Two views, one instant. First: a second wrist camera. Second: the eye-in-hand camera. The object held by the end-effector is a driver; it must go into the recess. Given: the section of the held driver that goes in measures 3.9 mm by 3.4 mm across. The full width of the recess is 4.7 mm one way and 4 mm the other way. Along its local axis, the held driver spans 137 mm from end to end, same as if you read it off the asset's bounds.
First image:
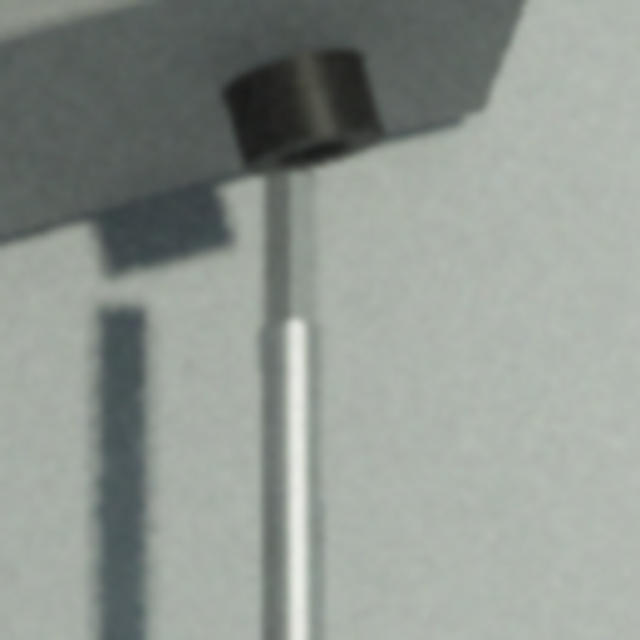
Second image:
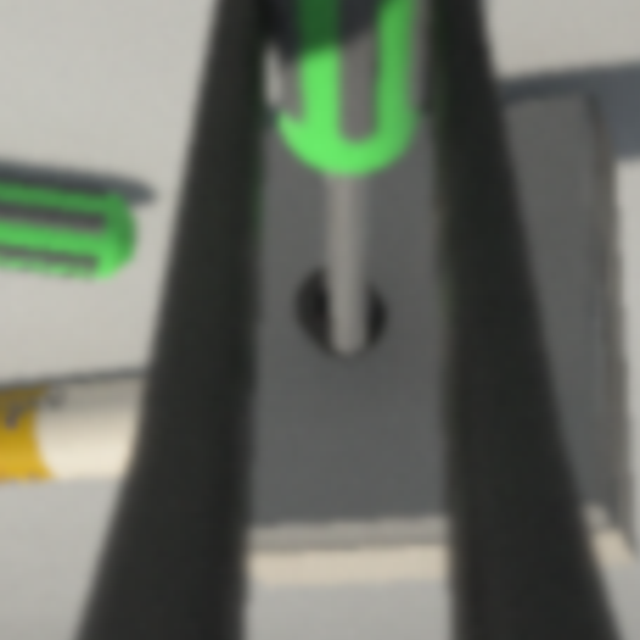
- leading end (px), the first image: [289, 175]
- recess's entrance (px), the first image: [315, 153]
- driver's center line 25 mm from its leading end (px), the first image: [292, 560]
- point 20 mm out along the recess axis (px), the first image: [396, 438]
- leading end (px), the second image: [348, 339]
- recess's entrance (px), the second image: [334, 302]
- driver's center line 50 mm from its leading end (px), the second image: [348, 160]
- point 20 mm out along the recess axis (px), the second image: [283, 236]
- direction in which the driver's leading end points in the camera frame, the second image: [0.02, 0.55, 0.83]
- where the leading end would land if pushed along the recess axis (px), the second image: [353, 345]
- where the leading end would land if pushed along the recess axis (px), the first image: [280, 143]

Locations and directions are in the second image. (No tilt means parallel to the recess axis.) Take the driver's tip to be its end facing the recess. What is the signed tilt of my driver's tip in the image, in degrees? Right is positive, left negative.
-15°

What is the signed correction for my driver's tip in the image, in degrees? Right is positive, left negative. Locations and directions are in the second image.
15°

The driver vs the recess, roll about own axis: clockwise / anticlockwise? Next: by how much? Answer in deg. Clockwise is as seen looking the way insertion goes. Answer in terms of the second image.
Unclear from this view: probably between 27° clockwise and 14° anticlockwise. A closer look or another angle would help.

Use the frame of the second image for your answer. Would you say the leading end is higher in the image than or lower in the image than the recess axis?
lower
